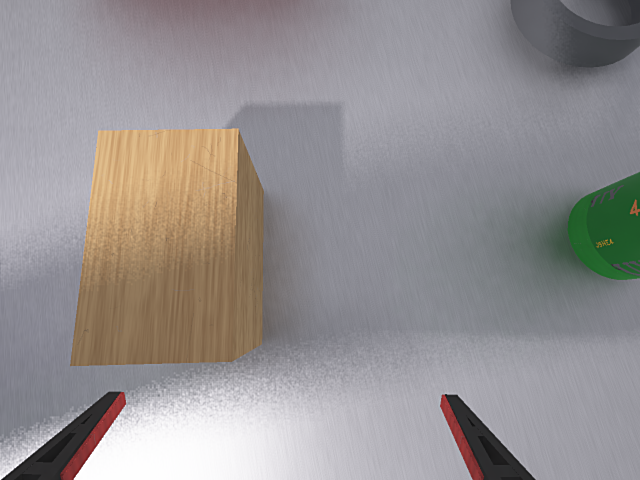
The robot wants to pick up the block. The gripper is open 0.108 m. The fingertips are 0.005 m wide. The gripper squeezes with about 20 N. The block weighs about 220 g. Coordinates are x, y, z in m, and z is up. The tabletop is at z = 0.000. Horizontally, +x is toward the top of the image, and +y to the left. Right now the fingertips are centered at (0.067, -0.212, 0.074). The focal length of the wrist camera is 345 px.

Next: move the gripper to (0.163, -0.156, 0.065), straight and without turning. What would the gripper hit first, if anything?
The block
